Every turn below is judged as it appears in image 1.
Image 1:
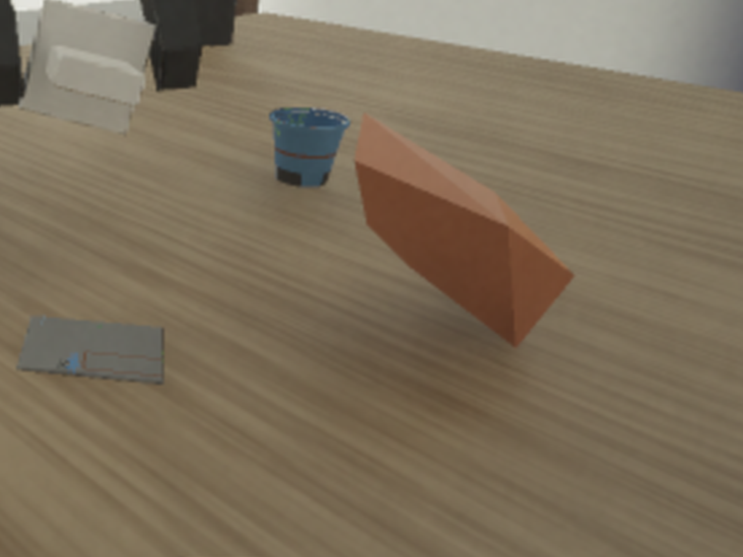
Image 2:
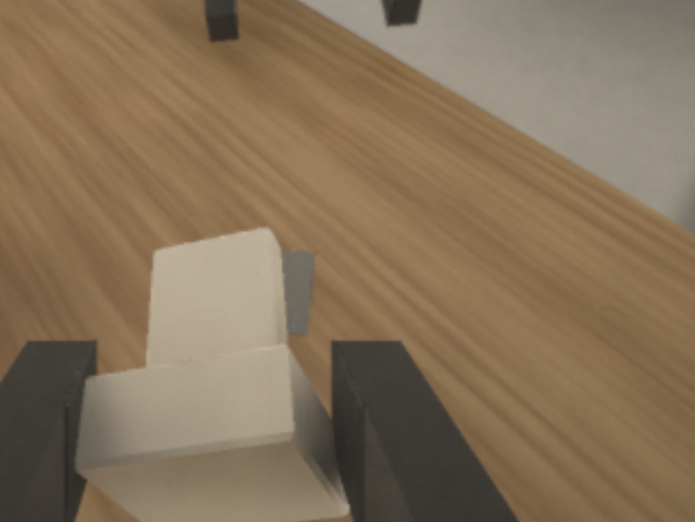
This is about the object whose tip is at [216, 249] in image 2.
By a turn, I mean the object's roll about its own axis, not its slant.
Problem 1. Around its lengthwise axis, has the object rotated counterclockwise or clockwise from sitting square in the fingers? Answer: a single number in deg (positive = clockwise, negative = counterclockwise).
20

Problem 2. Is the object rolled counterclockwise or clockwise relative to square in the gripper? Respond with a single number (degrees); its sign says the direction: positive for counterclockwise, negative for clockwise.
-20
